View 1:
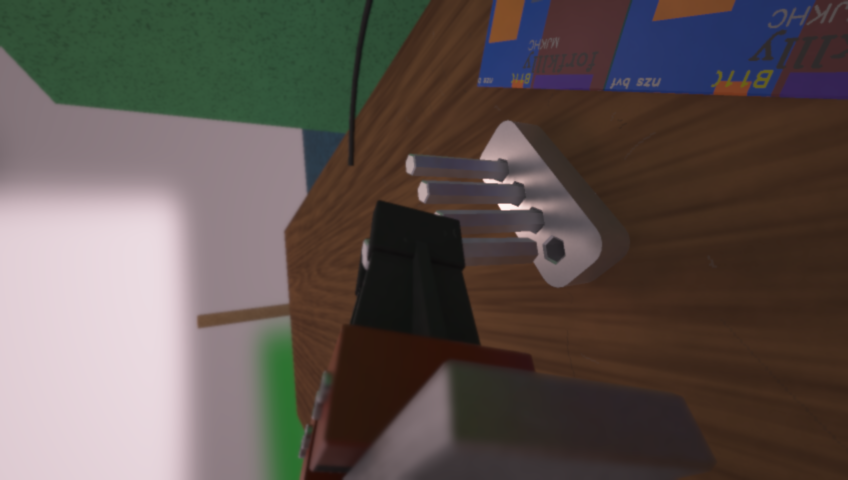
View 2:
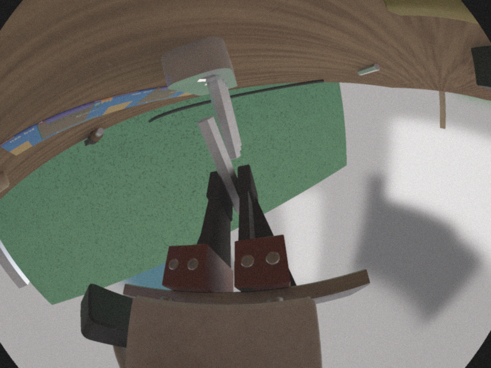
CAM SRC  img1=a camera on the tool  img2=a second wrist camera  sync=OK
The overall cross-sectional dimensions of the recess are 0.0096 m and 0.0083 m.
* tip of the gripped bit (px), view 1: (531, 250)
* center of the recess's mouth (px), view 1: (553, 249)
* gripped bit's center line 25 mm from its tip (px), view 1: (464, 252)
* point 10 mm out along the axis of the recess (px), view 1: (534, 251)
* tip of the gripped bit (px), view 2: (204, 118)
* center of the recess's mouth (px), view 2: (209, 78)
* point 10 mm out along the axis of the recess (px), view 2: (214, 97)
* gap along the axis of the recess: 19 mm
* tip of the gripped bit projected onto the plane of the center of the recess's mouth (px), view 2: (194, 80)
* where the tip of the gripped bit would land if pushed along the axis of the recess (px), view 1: (569, 247)
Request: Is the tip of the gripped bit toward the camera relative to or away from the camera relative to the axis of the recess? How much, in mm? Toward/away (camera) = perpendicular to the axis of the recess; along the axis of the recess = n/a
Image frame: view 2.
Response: 2 mm toward
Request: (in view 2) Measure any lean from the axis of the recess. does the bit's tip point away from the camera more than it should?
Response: no
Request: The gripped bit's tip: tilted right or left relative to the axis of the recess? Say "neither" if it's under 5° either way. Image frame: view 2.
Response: left
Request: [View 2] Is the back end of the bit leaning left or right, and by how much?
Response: Right, 6°
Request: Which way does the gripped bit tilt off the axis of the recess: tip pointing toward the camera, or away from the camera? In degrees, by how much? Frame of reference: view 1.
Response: 8° toward
